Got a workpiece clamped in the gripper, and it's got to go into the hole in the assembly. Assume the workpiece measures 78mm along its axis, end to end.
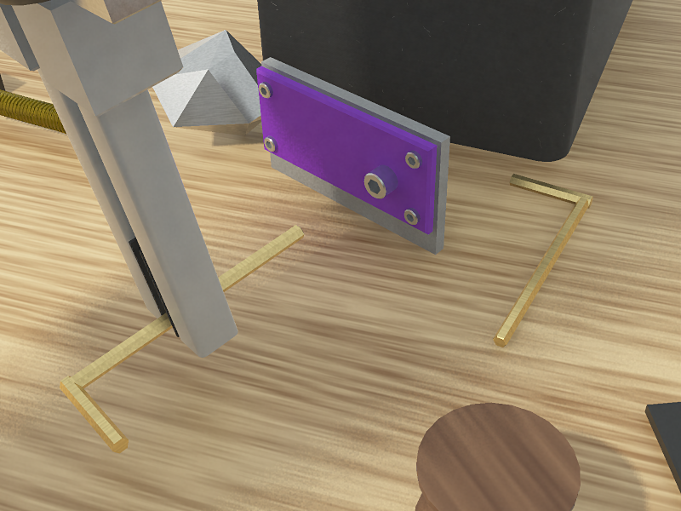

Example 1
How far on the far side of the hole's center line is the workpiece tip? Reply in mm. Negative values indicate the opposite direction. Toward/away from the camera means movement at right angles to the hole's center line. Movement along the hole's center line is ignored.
-3
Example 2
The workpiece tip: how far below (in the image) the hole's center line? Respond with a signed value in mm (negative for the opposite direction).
-2
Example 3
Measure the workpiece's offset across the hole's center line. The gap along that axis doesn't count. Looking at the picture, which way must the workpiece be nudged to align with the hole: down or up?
Down
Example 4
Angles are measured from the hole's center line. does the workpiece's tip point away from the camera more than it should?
no
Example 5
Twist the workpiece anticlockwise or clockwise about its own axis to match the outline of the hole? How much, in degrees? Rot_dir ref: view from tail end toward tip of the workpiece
Can't tell exactly from this view: somewhere between 16° clockwise and 12° anticlockwise. A closer look or another angle would help.
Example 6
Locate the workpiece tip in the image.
[300, 230]
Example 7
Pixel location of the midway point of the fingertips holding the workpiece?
[191, 319]
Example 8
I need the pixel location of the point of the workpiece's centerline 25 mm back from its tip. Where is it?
[230, 278]
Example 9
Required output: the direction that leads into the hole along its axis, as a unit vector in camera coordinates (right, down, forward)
[0.67, -0.49, 0.55]
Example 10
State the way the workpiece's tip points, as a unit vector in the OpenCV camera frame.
[0.75, -0.53, 0.40]
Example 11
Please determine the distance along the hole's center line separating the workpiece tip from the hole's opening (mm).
33
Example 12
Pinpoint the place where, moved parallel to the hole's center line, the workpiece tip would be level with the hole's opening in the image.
[375, 179]
